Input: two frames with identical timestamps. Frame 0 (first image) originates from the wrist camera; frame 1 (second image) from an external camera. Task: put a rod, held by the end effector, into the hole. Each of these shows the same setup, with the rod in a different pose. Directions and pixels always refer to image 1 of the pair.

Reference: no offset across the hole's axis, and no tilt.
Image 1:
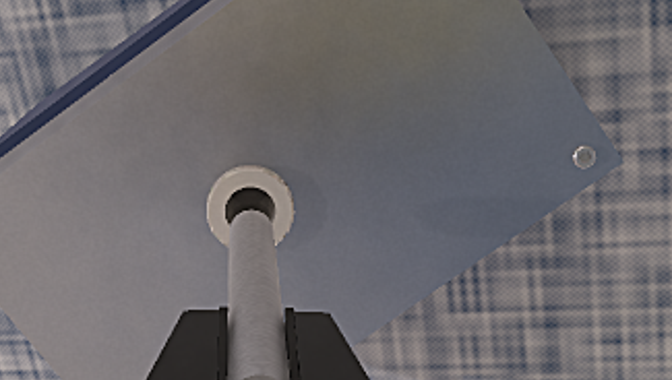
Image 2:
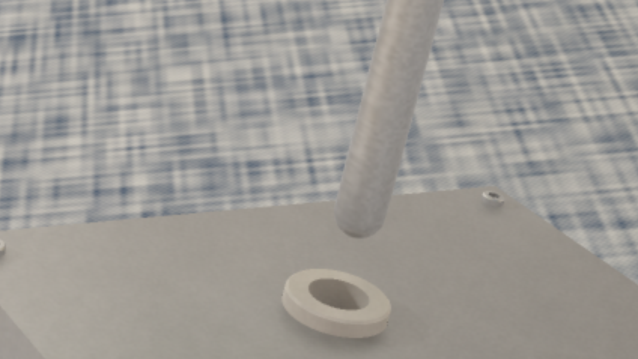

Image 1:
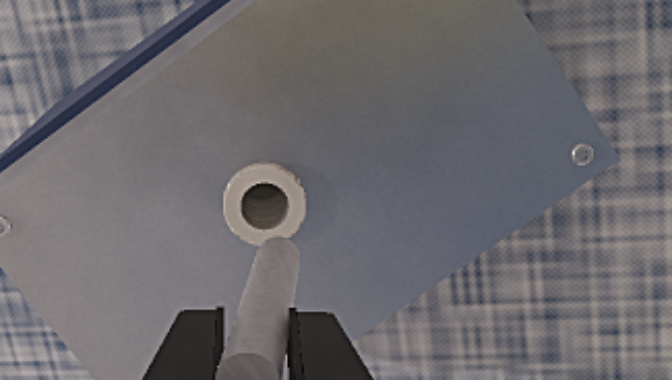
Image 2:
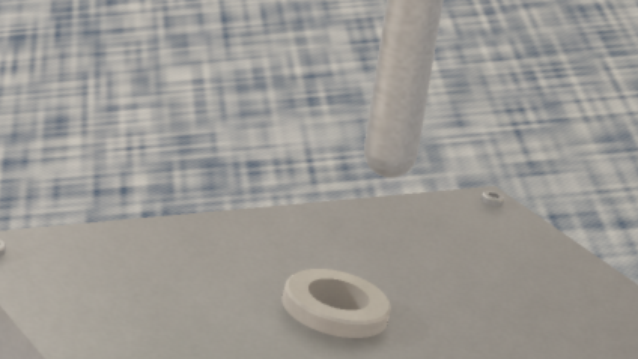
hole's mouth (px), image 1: [264, 206]

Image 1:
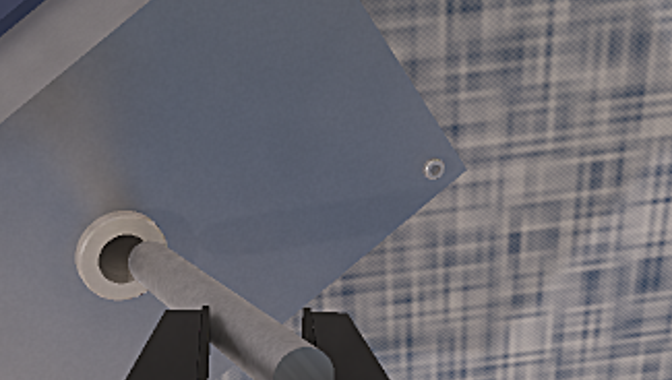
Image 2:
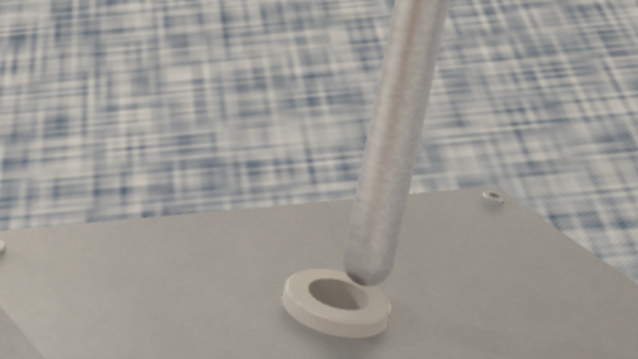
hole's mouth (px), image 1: [124, 259]
